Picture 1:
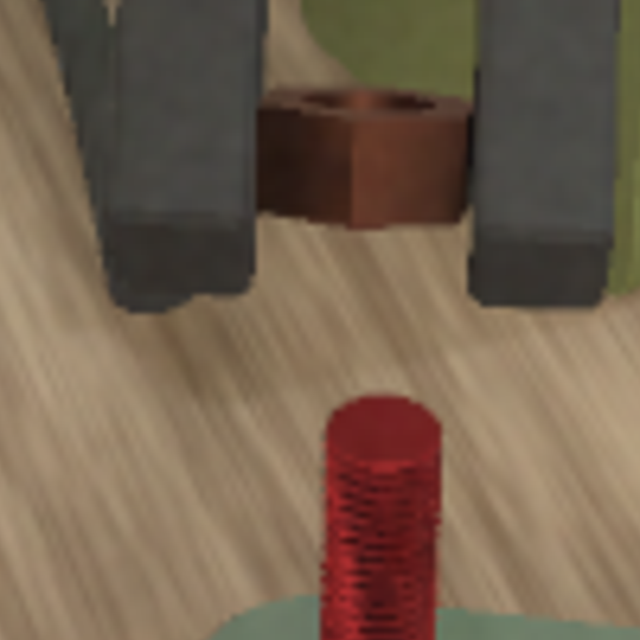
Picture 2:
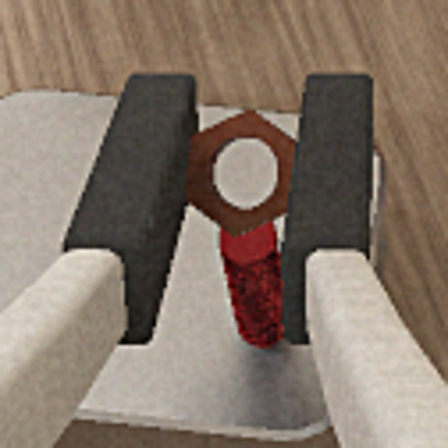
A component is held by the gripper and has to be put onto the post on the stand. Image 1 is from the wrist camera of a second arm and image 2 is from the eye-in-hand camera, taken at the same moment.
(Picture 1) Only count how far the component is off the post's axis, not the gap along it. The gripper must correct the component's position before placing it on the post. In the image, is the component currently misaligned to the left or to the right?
To the left

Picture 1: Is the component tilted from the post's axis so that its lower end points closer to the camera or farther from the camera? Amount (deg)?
closer, 27°

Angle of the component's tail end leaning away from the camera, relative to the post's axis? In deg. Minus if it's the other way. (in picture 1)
27
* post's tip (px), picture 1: (383, 428)
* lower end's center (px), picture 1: (364, 210)
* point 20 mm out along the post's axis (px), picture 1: (392, 92)
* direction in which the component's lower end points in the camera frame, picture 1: [-0.06, 0.97, 0.25]
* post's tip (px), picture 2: (247, 235)
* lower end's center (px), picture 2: (248, 172)
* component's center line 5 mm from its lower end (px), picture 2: (242, 172)
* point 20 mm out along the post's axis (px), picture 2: (229, 136)
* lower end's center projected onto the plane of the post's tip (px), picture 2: (259, 235)
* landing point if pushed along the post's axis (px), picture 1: (360, 427)
